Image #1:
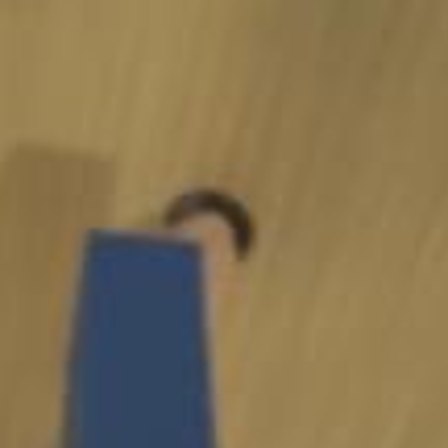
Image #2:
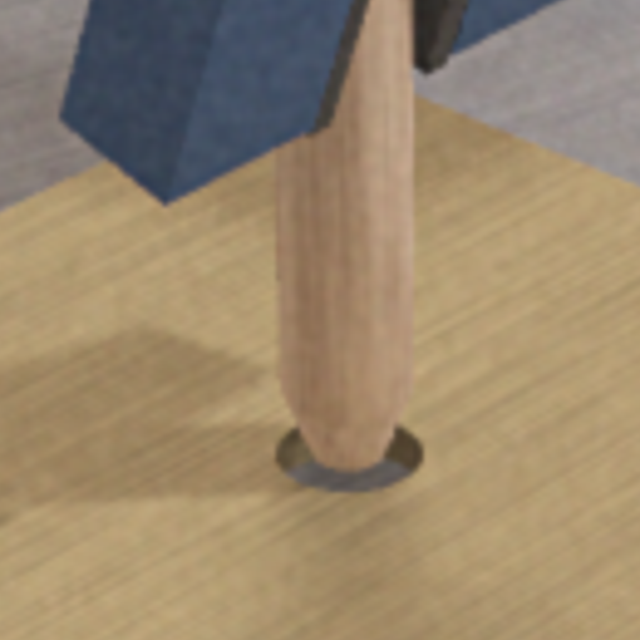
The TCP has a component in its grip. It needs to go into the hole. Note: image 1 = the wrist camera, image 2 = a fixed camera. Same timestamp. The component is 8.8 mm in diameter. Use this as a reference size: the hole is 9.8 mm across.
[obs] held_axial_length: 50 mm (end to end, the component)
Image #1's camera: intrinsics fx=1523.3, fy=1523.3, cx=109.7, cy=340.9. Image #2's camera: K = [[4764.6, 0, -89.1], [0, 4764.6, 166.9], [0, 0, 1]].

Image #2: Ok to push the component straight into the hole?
Yes. It's lined up and straight, so slide it straight in.
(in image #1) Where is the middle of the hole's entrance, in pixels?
[209, 230]
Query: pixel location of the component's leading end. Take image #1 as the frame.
[208, 231]
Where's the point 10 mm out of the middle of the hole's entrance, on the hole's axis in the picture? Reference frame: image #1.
[181, 285]
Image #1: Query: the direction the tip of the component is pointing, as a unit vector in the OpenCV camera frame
[0.31, -0.60, 0.73]
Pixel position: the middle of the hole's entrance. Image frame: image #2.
[349, 453]
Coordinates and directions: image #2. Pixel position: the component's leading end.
[348, 451]
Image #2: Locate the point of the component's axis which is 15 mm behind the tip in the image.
[344, 253]
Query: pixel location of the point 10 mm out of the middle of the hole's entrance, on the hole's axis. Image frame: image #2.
[348, 321]
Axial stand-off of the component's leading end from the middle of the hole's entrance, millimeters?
0.2 mm
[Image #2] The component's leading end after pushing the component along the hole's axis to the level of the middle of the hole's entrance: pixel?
[348, 454]
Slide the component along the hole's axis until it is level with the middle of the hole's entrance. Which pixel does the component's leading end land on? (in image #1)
[209, 230]
